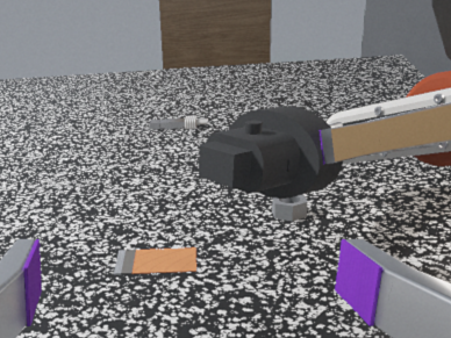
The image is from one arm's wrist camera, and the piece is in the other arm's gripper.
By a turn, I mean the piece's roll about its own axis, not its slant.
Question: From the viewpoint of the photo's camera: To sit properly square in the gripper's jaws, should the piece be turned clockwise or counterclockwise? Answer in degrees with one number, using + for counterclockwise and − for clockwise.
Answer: 18
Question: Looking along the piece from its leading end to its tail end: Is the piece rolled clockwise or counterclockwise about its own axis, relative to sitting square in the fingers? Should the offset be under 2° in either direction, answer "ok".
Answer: clockwise
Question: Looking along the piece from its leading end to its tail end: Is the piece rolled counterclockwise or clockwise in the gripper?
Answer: clockwise
